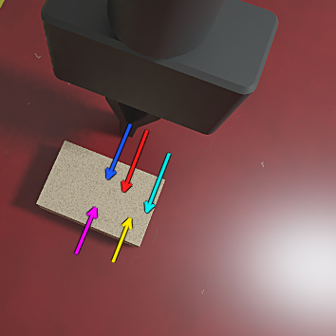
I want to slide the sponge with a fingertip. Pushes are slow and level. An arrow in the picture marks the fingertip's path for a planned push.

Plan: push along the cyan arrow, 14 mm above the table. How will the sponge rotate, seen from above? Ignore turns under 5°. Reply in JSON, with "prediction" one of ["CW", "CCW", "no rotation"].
{"prediction": "CW"}

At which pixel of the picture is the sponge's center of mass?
(100, 194)

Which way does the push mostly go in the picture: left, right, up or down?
down
